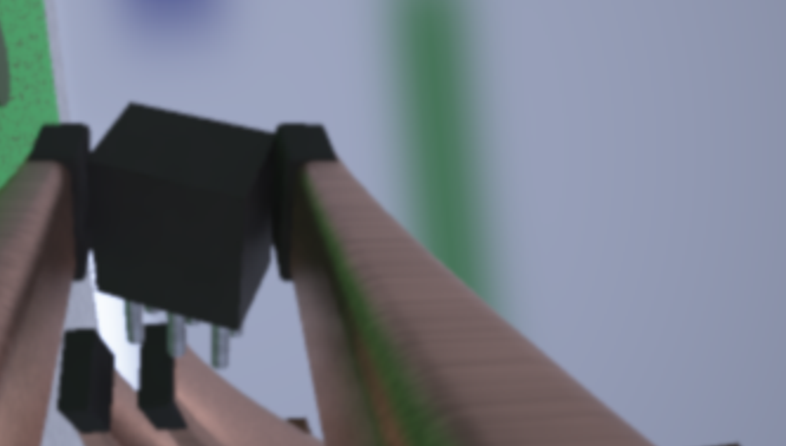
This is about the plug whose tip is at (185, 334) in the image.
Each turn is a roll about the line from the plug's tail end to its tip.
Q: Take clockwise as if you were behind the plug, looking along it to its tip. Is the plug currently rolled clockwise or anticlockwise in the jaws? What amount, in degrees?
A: 21° clockwise
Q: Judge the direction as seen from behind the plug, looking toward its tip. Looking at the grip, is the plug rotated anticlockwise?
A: No
